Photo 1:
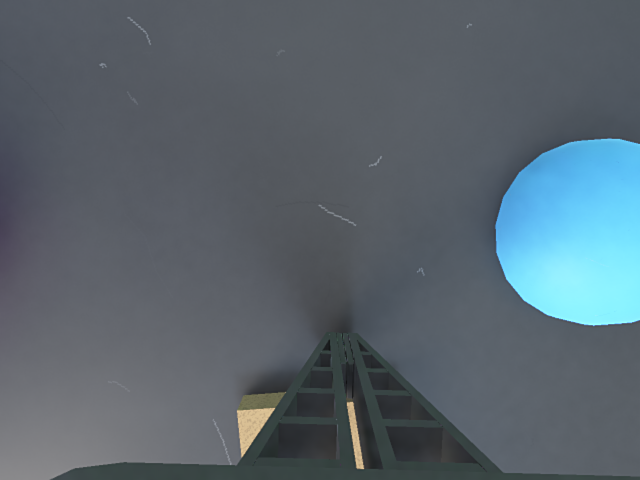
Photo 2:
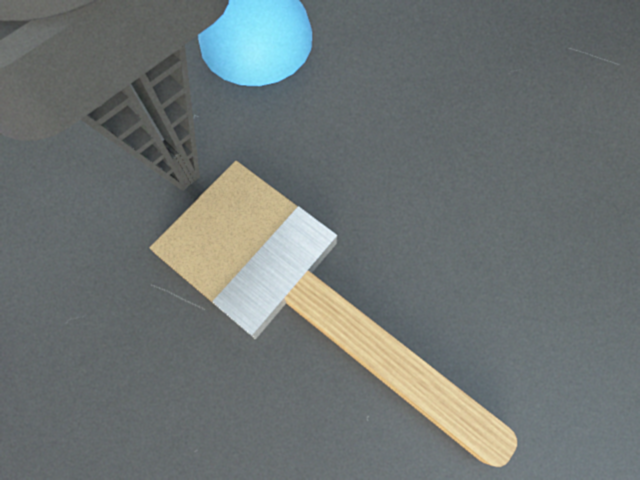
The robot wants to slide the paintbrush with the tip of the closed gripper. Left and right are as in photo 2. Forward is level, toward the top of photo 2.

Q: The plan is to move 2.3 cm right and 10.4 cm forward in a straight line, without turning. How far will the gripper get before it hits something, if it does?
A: About 6.7 cm
